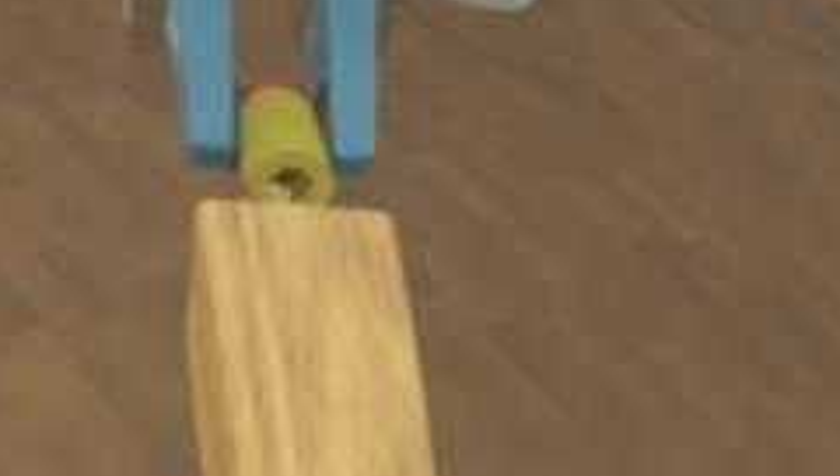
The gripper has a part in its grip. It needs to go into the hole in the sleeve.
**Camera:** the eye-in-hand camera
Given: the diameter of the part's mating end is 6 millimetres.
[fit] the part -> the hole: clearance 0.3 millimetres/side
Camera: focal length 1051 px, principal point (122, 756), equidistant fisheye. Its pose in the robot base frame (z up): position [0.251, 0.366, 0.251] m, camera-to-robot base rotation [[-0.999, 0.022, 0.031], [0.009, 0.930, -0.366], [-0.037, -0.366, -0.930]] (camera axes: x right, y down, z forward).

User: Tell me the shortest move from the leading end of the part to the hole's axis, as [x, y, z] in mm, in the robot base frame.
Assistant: [-3.8, 0.2, -2.7]
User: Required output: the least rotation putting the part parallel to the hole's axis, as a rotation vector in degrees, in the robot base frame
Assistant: [0, 0, 1]
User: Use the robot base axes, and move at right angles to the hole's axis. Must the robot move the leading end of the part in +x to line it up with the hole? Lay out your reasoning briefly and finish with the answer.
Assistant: Move right ≈ 3.0 mm, along [-0.97, -0.02, 0.23]
Move away from the camera ≈ 3.5 mm, along [-0.23, 0.08, -0.97]
x: 3.0 × -0.97 + 3.5 × -0.23 = -3.7 mm
So: No
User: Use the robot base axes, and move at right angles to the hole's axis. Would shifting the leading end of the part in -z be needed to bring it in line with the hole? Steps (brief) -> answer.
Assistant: Move right ≈ 3.0 mm, along [-0.97, -0.02, 0.23]
Move away from the camera ≈ 3.5 mm, along [-0.23, 0.08, -0.97]
z: 3.0 × 0.23 + 3.5 × -0.97 = -2.7 mm
So: Yes
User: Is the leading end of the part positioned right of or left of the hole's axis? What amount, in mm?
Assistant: 3.0 mm left
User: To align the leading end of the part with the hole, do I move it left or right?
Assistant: Right
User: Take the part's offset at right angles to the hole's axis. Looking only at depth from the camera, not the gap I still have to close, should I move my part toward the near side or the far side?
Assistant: Toward the far side.
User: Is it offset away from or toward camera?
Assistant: Toward
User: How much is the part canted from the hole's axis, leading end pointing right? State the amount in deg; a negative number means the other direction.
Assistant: 1
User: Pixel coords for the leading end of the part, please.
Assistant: (272, 199)
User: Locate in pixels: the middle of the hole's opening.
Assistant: (290, 186)
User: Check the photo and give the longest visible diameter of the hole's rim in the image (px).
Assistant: 43
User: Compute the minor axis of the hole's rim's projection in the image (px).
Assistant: 35
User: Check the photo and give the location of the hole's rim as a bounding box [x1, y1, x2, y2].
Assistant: [268, 168, 311, 204]
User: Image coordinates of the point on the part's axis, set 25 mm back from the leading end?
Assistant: (288, 303)
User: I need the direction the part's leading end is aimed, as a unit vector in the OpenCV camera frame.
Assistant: [0.01, -0.89, 0.45]
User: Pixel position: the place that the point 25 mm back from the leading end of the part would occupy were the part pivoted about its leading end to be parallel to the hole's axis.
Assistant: (292, 303)
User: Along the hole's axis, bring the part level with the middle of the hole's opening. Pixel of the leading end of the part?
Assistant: (266, 171)
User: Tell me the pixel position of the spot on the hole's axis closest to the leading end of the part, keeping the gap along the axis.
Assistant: (296, 214)
